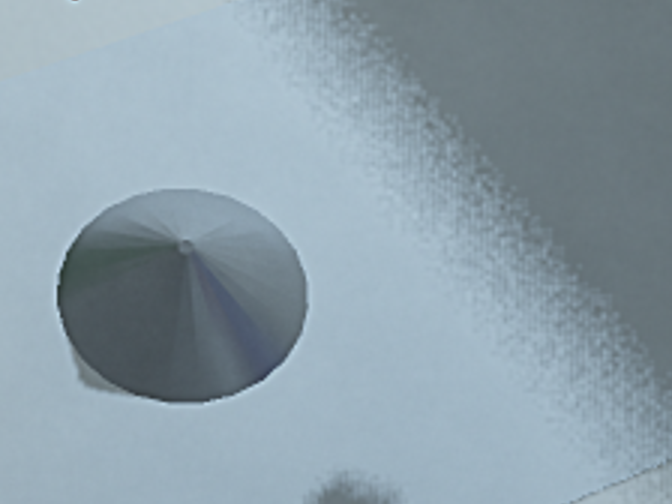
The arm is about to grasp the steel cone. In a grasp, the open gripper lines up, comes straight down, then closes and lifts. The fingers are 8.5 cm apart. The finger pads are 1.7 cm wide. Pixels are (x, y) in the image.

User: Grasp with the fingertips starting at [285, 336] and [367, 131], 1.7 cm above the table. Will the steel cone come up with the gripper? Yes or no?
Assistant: No
